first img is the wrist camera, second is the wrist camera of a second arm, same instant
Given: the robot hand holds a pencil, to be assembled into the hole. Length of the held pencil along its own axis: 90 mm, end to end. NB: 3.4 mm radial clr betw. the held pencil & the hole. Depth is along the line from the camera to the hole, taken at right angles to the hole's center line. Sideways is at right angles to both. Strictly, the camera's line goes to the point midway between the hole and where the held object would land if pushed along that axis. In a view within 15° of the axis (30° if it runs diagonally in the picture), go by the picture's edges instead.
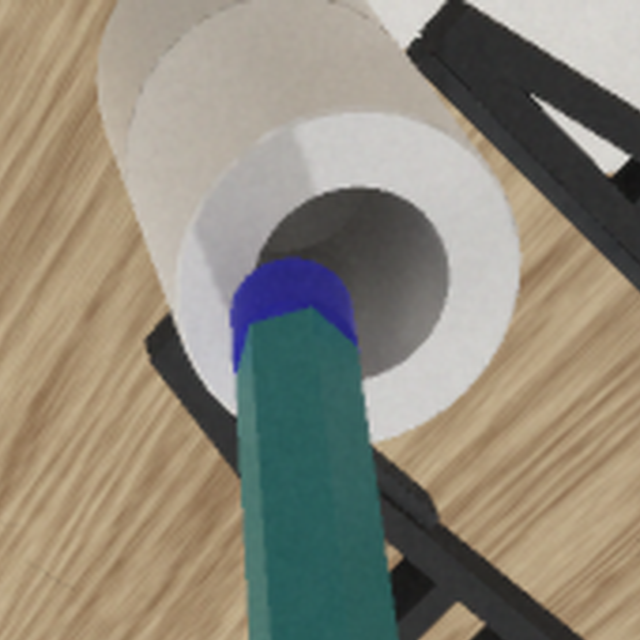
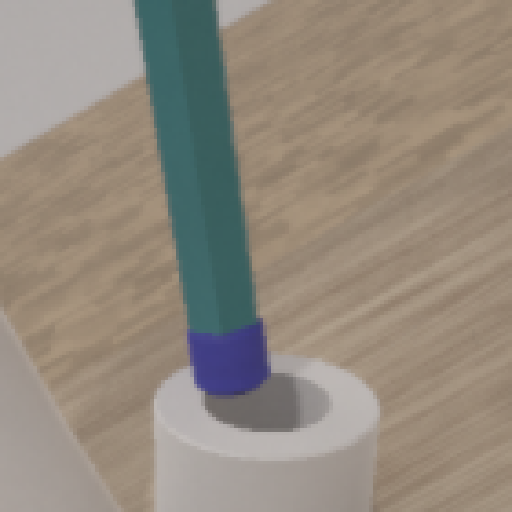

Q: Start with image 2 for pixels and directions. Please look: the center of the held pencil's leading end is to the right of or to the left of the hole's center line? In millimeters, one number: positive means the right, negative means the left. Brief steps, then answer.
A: Leading end at [233, 383], hole at [267, 400]
Gap along the axis ≈ 0.8 mm
Pushed straight in, it lands at [233, 389]
Its miss has a component of 34.2 px to the left
Scale that way ≈ 7.53 px/mm
Offset = 34.2 / 7.53 = 4.5 mm
Answer: -4.5
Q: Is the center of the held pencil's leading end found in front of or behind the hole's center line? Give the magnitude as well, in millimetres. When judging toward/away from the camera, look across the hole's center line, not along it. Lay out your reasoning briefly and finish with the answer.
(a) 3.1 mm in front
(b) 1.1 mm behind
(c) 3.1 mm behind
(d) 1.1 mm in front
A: Image 2: leading end at [233, 383], hole at [267, 400]
Image 1: leading end at [291, 310], hole at [351, 287]
Let g be the gap along the axis, d the offset away from image 2's camera, and s the offset to the right in image 2
s ≈ -4.5 mm
In image 2 it looks 2.1 mm out along the axis: 0.89 g + 0.46 d + 0.01 s = 2.1
In image 1 it looks -0.9 mm out along the axis: 0.44 g - 0.85 d - 0.3 s = -0.9
Solving: g = 0.8 mm, d = 3.1 mm
Answer: c
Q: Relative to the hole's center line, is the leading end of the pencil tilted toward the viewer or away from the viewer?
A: Toward
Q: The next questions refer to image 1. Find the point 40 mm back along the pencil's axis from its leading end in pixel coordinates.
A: [317, 588]
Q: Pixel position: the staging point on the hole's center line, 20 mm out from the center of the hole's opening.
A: [406, 391]
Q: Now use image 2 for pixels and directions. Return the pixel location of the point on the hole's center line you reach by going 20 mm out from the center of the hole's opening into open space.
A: [272, 254]
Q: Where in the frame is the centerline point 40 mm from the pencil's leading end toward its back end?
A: [185, 66]
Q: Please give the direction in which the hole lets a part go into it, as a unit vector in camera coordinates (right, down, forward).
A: [-0.03, 0.81, 0.58]
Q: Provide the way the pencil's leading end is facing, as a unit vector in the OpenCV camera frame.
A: [0.13, 0.84, 0.53]
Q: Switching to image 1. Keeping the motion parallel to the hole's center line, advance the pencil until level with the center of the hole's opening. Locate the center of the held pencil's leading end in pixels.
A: [289, 305]
